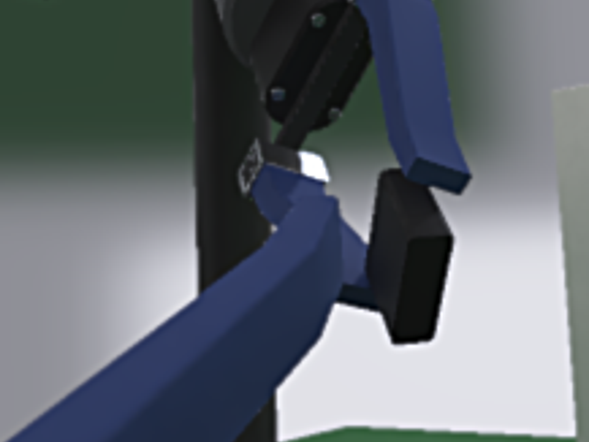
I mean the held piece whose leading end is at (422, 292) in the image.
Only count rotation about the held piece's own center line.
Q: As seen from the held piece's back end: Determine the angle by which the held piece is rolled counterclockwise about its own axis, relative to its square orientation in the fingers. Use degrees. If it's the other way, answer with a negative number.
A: -21
